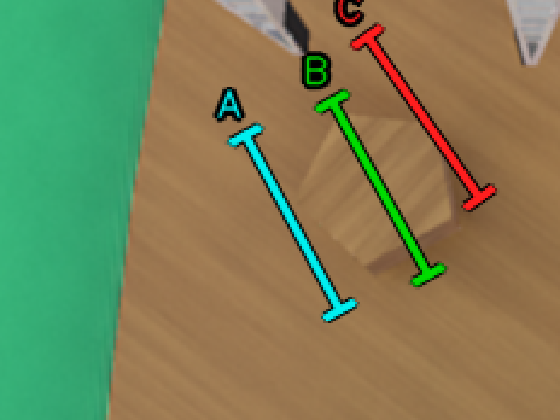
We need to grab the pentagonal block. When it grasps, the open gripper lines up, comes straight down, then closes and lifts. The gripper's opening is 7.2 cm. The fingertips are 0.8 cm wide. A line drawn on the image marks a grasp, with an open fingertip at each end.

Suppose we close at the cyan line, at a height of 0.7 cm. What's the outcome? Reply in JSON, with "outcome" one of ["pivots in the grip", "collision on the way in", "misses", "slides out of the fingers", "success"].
{"outcome": "misses"}
